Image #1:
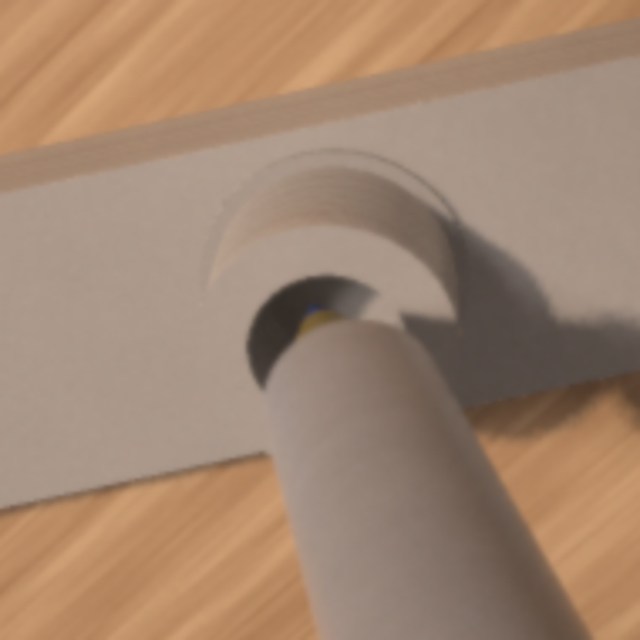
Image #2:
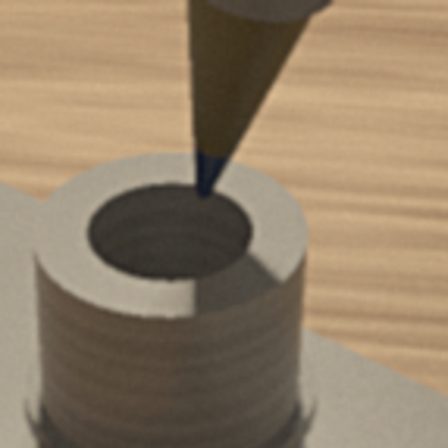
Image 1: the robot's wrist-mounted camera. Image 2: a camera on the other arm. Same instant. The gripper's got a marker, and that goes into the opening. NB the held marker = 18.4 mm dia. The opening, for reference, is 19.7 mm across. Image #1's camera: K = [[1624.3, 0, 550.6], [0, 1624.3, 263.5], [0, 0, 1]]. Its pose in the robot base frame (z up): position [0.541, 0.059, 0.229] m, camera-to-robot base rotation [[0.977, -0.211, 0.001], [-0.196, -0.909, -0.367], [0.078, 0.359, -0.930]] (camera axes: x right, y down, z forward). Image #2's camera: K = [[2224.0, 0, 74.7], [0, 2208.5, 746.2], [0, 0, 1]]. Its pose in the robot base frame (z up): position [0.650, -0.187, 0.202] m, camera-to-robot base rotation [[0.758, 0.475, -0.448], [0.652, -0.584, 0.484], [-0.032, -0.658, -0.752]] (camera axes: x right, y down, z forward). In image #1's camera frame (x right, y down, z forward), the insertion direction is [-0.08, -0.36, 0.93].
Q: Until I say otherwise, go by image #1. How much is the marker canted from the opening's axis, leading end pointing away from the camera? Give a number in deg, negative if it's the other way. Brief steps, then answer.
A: Leading end at (315, 311)
50 mm back along its center line: (383, 477)
If it were straight, that would be at (285, 523)
The difference has a component of 50.9 px toward the camera
At about 9.67 px/mm, that's 50.9 / 9.67 = 5.3 mm
Its rear end leans asin(5.3 / 50) = 6° that way, so its leading end points away from the camera
Final answer: 6
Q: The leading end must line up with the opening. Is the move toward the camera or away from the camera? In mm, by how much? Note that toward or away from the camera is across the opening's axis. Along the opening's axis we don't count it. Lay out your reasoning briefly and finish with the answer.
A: Image #1: leading end at (315, 311), opening at (327, 349)
Image #2: leading end at (202, 193), opening at (169, 231)
Let g be the gap along the axis, d the offset away from image #1's camera, and s the offset to the right in image #1
s ≈ -2.0 mm
In image #1 it looks -4.3 mm out along the axis: 0.41 g + 0.91 d + 0.01 s = -4.3
In image #2 it looks 4.3 mm out along the axis: 0.81 g - 0.29 d - 0.51 s = 4.3
Solving: g = 2.0 mm, d = -5.6 mm
Final answer: away, 5.6 mm
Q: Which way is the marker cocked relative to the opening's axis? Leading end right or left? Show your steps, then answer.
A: Leading end at (315, 311)
50 mm back along its center line: (383, 477)
If it were straight, that would be at (285, 523)
The difference has a component of 91.6 px right
At about 11.02 px/mm, that's 91.6 / 11.02 = 8.3 mm
Its rear end leans asin(8.3 / 50) = 10° that way, so its leading end points left
Final answer: left
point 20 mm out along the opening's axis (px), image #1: (319, 423)
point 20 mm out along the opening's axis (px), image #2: (170, 81)
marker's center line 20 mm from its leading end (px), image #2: (236, 54)
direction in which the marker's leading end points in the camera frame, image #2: [-0.14, 0.58, 0.81]
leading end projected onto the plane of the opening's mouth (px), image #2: (202, 207)
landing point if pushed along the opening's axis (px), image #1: (316, 305)
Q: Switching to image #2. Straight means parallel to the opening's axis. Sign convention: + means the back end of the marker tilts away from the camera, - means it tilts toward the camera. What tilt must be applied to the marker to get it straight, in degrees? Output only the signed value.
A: +5
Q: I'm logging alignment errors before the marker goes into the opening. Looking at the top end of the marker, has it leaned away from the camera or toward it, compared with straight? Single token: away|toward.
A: toward
